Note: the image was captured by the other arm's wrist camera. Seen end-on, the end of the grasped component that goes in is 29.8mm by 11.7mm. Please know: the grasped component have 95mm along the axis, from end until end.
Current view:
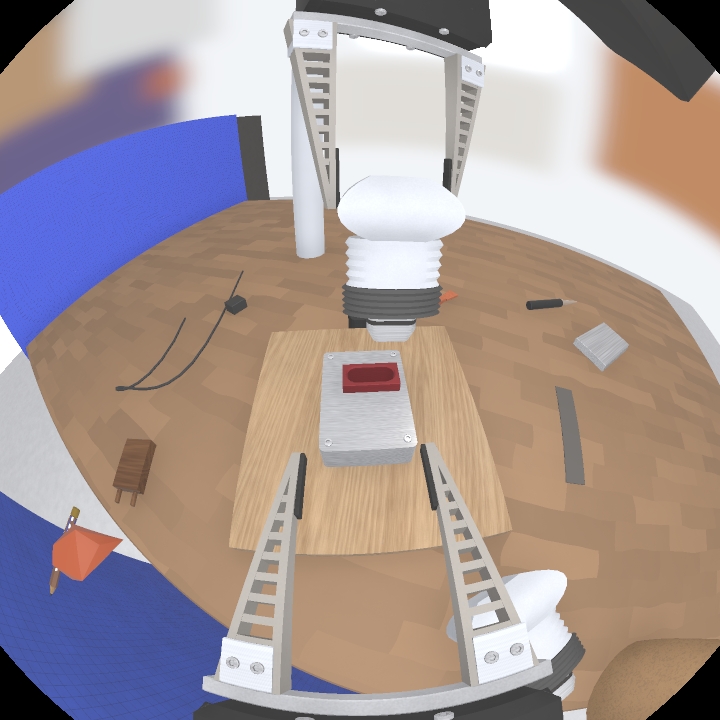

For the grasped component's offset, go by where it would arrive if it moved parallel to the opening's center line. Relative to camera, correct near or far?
Near
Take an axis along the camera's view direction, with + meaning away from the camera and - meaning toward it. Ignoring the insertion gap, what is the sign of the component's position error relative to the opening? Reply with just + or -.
+
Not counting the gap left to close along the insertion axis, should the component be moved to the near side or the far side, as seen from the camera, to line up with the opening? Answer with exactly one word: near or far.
near
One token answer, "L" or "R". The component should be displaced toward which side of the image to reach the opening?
L
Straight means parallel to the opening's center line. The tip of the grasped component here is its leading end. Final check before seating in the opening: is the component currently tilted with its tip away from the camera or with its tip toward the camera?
It is tilted with its tip 9° toward the camera.
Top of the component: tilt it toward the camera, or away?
Toward
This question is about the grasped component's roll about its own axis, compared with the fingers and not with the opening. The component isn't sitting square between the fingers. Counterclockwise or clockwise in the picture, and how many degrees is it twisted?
Clockwise, 22°
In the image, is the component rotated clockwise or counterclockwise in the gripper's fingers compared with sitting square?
clockwise
